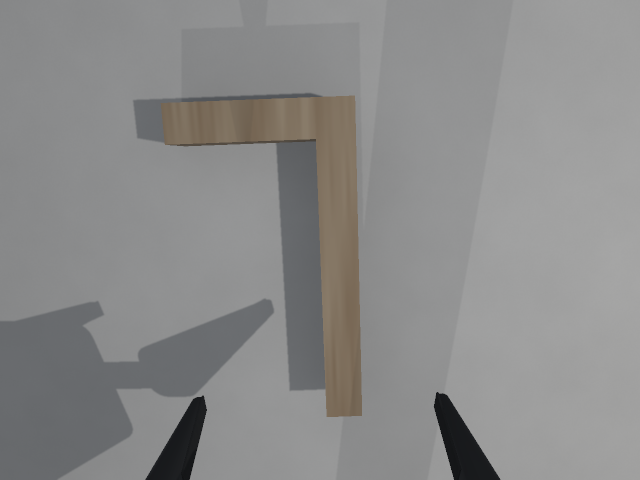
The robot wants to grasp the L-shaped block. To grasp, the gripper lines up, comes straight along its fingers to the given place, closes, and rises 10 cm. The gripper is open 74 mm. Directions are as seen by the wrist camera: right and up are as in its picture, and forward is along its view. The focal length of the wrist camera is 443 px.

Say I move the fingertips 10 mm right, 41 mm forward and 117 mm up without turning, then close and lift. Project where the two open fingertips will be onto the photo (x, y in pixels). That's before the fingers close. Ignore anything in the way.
(255, 85) and (433, 82)

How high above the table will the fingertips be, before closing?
33 mm

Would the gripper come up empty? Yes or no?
Yes

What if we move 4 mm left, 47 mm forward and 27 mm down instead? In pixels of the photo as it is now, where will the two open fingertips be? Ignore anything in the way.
(225, 425) and (397, 422)

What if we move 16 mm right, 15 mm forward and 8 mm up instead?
(262, 365) and (469, 362)
